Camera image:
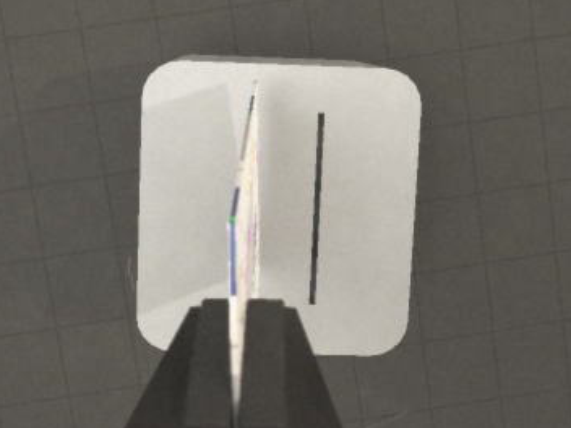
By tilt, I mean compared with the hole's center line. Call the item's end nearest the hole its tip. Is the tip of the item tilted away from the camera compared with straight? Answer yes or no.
no

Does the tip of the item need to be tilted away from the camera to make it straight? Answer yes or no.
yes

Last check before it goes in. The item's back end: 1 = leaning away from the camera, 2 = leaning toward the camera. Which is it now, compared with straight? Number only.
1

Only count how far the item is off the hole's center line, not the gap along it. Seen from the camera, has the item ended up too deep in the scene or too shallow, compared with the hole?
Too shallow

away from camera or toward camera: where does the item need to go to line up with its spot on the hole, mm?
away from camera, 15.2 mm

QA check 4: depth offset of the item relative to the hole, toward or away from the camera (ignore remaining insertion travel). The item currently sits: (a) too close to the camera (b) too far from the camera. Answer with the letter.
a

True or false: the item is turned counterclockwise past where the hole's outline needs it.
True

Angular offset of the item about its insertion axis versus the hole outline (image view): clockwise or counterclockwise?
counterclockwise

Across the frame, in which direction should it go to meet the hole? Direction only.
right

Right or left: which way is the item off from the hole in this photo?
It's off to the left.

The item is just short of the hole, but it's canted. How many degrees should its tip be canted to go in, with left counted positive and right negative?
+6°
